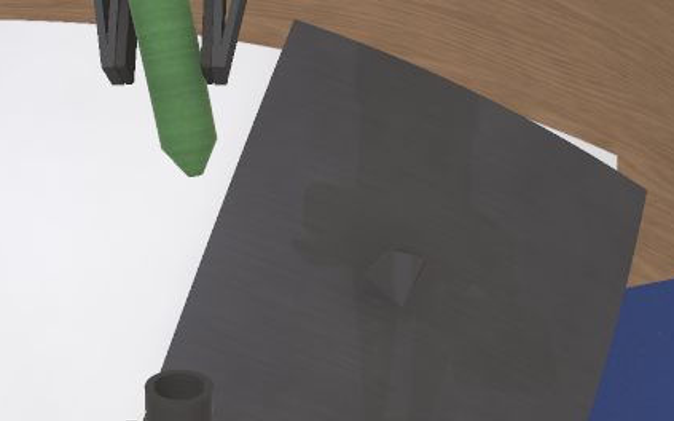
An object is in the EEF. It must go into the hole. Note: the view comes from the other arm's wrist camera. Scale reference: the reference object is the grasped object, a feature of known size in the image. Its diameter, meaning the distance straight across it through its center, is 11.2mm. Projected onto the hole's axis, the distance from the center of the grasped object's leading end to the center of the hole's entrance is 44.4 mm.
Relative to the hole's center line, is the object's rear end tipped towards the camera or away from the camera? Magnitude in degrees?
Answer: Away, 1°
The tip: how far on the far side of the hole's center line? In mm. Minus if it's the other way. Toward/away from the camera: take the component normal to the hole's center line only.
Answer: 8
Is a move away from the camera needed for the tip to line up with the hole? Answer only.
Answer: No
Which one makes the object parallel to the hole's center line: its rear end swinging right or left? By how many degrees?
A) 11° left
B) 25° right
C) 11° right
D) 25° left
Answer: C
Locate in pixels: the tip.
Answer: x=195, y=175
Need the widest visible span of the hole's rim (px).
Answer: 53 px
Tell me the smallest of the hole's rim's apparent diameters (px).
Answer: 27 px
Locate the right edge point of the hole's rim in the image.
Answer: x=205, y=386
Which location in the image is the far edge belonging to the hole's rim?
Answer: x=179, y=373
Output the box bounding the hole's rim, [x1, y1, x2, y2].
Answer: [152, 373, 205, 399]
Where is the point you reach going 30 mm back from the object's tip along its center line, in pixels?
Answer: x=165, y=30
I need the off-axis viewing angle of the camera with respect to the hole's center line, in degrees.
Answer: 60°
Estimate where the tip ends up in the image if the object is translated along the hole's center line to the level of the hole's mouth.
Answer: x=193, y=368
